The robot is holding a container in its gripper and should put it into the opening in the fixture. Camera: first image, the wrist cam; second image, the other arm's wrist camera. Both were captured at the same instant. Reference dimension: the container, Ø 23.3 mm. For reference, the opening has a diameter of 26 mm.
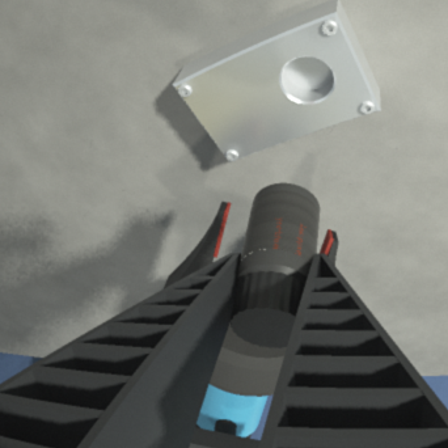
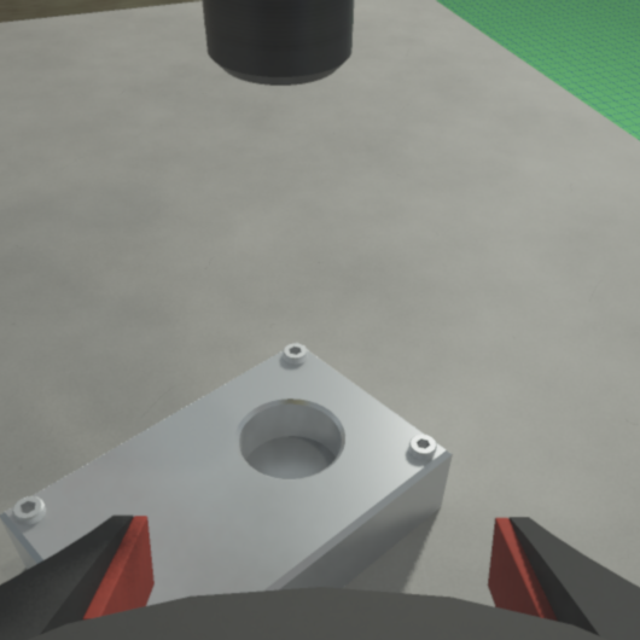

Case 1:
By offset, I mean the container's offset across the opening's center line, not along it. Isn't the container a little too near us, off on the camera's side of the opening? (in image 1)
Yes
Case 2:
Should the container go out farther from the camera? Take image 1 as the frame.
Yes
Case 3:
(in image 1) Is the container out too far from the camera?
No
